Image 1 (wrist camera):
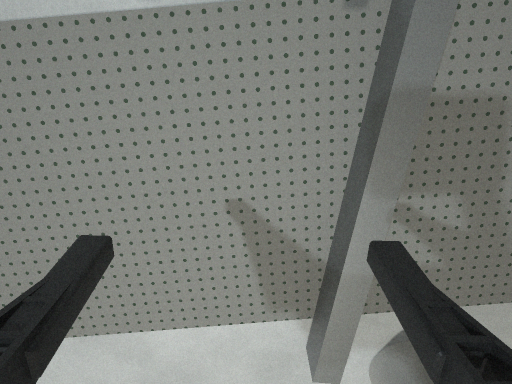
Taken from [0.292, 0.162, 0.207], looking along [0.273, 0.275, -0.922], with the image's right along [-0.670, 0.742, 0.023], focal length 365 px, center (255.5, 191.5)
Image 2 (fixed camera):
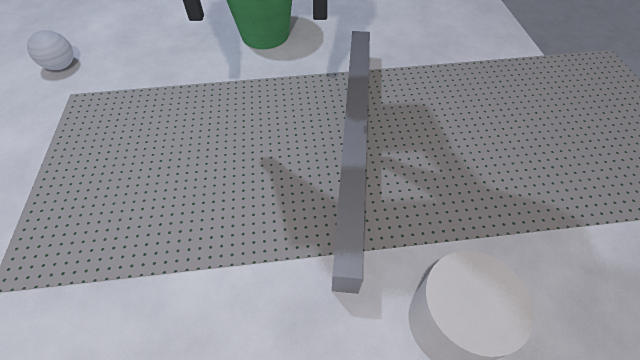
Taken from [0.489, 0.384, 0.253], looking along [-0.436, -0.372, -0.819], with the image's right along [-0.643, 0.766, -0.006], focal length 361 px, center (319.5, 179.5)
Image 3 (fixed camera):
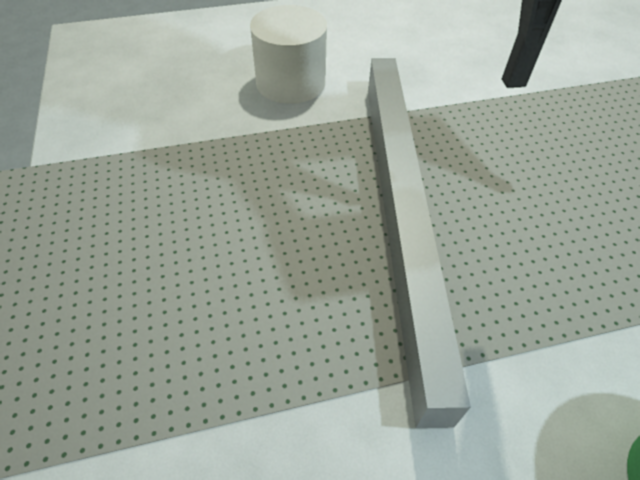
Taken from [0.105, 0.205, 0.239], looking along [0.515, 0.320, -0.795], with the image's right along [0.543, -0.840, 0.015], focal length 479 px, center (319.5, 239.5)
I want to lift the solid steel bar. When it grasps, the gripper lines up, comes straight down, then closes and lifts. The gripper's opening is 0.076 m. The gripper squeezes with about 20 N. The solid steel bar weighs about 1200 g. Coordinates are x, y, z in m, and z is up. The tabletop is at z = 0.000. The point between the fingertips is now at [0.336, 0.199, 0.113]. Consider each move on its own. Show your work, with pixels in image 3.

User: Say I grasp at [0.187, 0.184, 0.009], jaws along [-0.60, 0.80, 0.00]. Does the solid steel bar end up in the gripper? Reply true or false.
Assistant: Open fingertips: [365, 452] and [529, 441]
Their height above the table: 0.009 m
Way in: clear.
Between the pads: nothing. They close 0.008 m to the side of it.
Answer: false

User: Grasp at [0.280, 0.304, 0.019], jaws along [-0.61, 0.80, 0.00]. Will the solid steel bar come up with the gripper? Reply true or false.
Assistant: Open fingertips: [272, 201] and [394, 195]
Their height above the table: 0.019 m
Way in: a finger hits the solid steel bar at [412, 186].
Answer: false

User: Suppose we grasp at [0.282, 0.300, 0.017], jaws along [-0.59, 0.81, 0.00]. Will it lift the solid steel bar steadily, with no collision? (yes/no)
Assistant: Open fingertips: [280, 203] and [401, 199]
Their height above the table: 0.017 m
Way in: a finger hits the solid steel bar at [420, 188].
Answer: no
